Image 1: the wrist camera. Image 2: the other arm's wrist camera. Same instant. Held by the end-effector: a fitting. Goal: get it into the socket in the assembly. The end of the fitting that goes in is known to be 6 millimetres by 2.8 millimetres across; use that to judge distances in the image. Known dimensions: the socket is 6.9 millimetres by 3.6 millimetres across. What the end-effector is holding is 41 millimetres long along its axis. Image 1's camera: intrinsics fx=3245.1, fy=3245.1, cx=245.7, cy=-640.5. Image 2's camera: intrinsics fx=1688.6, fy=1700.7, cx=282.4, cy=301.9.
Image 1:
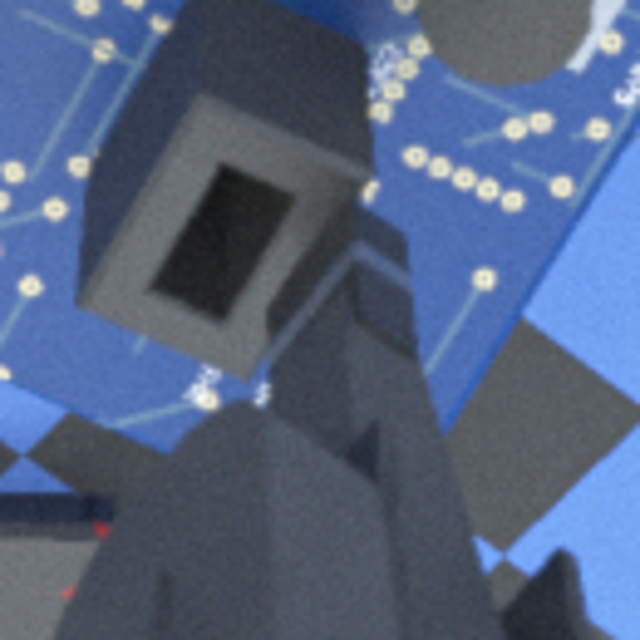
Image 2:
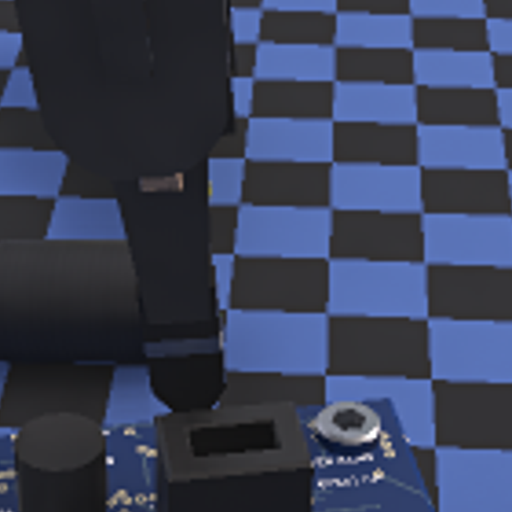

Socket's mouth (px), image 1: (223,245)
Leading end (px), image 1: (334,238)
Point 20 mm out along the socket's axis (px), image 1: (219,552)
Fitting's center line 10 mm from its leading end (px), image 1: (341,355)
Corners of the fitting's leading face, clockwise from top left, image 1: (342,201), (370,219), (326,275), (298,257)
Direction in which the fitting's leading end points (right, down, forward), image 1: [0.00, -0.19, 0.98]
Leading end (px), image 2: (192,405)
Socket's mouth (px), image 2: (232,436)
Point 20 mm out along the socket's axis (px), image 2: (235,225)
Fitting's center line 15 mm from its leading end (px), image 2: (173,258)
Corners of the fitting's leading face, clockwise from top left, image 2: (173,401), (211,398), (211,409), (173,412)
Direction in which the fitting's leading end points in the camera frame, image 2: [0.06, 0.78, 0.62]
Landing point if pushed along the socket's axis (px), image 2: (192,410)
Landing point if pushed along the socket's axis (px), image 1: (334,231)
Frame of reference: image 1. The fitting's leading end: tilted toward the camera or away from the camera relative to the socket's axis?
Away
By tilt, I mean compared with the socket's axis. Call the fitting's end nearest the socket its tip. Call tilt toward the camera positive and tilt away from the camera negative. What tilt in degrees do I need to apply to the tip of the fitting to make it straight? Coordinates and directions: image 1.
+6°
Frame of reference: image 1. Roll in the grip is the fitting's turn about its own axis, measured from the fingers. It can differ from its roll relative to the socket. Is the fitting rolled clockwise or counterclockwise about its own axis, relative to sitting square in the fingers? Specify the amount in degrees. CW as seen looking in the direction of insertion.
Counterclockwise, 1°
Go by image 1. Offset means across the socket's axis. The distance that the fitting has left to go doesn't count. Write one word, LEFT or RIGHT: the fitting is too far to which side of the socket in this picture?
RIGHT
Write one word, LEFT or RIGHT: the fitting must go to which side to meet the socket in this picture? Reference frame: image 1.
LEFT
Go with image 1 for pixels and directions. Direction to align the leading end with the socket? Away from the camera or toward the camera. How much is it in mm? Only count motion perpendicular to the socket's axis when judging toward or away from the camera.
Away, 0.6 mm
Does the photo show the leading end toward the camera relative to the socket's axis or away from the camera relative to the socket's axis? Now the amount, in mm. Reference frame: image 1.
Toward, 0.6 mm
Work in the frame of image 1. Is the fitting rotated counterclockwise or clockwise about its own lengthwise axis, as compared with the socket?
Clockwise
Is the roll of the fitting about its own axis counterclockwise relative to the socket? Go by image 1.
No
